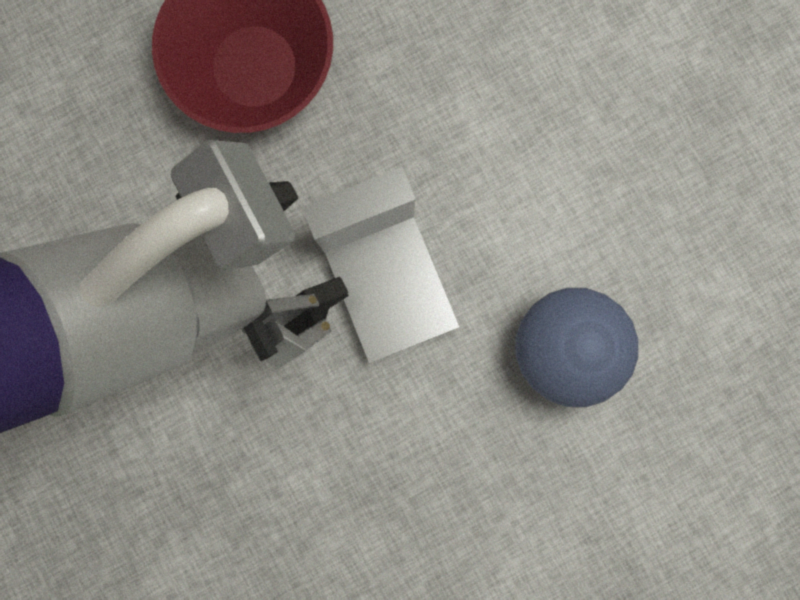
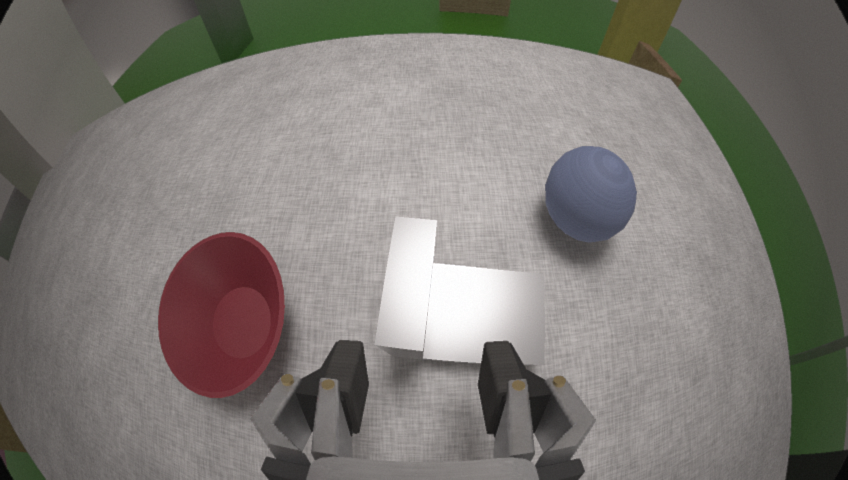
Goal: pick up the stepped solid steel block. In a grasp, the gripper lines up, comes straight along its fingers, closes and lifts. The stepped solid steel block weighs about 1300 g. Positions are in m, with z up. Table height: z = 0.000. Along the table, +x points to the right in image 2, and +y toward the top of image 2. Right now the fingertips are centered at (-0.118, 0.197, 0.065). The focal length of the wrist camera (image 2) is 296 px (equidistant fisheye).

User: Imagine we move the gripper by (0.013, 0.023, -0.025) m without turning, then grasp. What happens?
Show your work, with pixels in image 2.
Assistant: Open fingertips: (401, 323) and (493, 322)
Their height above the table: 0.039 m
Way in: a finger hits the stepped solid steel block at (393, 347).
Answer: A finger hits the stepped solid steel block on the way in.

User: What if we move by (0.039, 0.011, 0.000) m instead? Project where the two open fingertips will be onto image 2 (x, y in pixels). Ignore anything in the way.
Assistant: (459, 339) and (562, 333)

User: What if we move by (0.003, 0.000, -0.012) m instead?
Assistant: (377, 365) and (481, 365)

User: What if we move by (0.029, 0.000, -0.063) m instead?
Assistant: (430, 368) and (505, 365)

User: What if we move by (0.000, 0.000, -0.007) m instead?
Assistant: (369, 365) and (477, 365)
